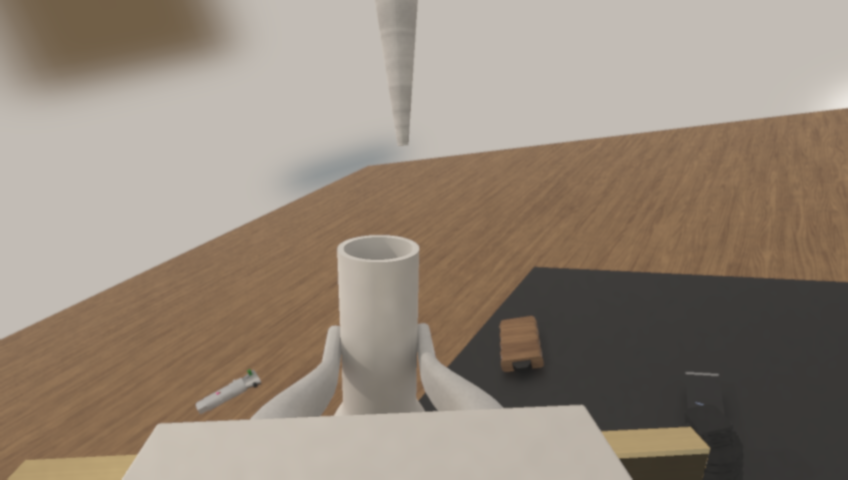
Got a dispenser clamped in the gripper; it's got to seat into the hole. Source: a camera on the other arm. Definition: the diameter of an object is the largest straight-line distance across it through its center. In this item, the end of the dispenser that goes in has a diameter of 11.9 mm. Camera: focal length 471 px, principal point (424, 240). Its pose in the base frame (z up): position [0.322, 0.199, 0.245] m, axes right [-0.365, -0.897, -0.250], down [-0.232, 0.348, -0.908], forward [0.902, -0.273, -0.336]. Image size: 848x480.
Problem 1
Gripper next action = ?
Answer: Tilt the dispenser's tail end 2.9° to the right and 8.7° nearer to the camera, pivoting on its leading end. Move the dispenser 5.7 mm to the left and 4.9 mm further from the camera. Then guide it straight in.

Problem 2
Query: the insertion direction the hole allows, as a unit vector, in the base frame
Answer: [0.07, 0.26, -0.96]

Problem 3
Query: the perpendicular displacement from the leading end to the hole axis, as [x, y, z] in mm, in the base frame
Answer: [6.4, 3.7, 1.5]

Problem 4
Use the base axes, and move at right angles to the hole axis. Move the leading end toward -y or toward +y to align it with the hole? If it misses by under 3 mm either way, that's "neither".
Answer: +y

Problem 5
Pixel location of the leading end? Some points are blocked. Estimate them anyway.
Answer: (403, 145)

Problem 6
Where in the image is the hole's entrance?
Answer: (378, 247)

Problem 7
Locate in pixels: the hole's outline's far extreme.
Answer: (379, 236)

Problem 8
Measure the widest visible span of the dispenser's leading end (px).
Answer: 11 px

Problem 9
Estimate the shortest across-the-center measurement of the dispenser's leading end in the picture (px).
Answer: 0 px

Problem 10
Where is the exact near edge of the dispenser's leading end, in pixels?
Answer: (403, 145)

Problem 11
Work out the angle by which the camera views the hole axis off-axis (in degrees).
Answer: 70.8°

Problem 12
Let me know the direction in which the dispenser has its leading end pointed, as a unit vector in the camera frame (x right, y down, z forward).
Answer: [0.04, 0.98, 0.17]

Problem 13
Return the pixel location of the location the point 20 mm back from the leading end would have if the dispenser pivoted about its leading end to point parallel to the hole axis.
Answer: (403, 47)

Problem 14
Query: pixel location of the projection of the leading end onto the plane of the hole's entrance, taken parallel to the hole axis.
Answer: (402, 254)
